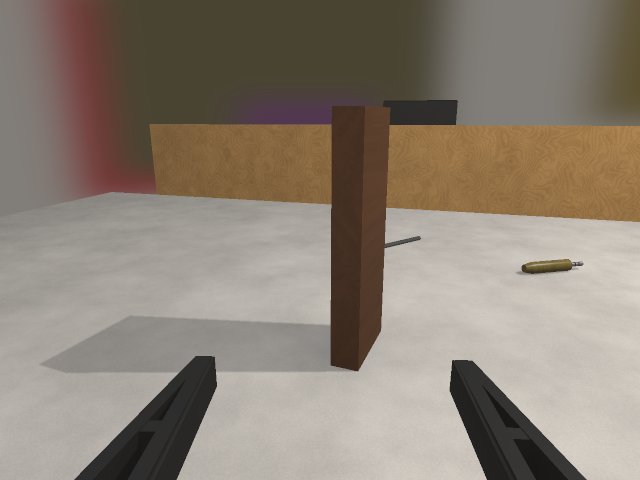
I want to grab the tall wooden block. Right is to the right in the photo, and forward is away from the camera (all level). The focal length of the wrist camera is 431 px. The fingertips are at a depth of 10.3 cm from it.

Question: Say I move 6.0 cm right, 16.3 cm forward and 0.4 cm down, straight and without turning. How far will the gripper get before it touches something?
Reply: About 10.8 cm
